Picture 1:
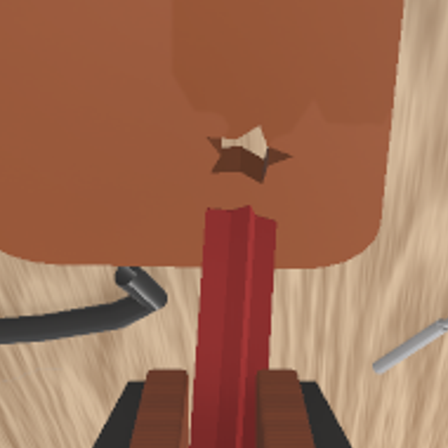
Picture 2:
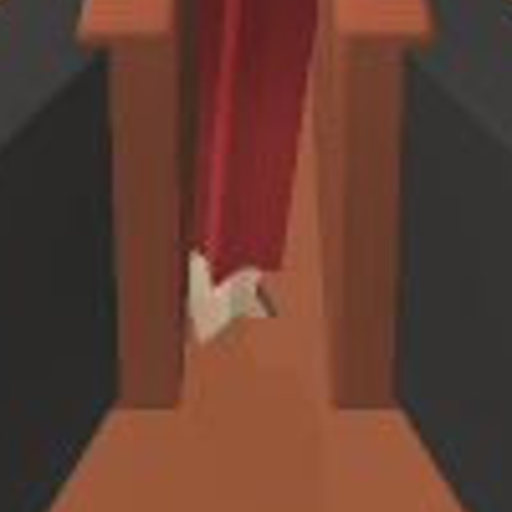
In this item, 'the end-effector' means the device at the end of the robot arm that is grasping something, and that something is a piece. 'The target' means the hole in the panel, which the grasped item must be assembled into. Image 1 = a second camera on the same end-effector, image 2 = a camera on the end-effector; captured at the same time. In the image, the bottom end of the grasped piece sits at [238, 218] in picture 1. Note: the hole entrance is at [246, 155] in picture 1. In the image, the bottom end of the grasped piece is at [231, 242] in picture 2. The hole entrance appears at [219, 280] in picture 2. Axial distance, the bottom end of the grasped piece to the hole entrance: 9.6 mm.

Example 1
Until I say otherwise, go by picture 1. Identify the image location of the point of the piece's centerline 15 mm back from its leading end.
[230, 333]
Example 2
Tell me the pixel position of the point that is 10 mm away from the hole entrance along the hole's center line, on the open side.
[241, 220]
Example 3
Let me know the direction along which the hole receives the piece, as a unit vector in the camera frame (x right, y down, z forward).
[0.06, -0.89, 0.44]
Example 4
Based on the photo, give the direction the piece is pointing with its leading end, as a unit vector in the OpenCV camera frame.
[0.06, -0.97, 0.23]
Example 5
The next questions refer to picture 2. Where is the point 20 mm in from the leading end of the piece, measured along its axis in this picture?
[246, 98]
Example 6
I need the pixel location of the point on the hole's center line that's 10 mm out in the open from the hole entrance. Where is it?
[225, 243]
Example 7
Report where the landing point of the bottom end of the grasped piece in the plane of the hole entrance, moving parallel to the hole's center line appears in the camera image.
[225, 277]
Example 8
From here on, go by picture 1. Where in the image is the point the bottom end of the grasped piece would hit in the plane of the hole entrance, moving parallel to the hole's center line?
[242, 156]
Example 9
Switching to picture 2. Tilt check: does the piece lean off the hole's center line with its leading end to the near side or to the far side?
near side
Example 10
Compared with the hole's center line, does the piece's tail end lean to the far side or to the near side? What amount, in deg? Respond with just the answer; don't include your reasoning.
13 deg to the far side
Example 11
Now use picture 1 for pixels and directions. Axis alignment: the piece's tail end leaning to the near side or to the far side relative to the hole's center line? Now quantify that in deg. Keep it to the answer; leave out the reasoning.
13 deg to the far side
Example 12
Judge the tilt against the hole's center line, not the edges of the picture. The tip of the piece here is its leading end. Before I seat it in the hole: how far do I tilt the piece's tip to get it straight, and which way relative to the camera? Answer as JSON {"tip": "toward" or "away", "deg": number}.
{"tip": "away", "deg": 13}
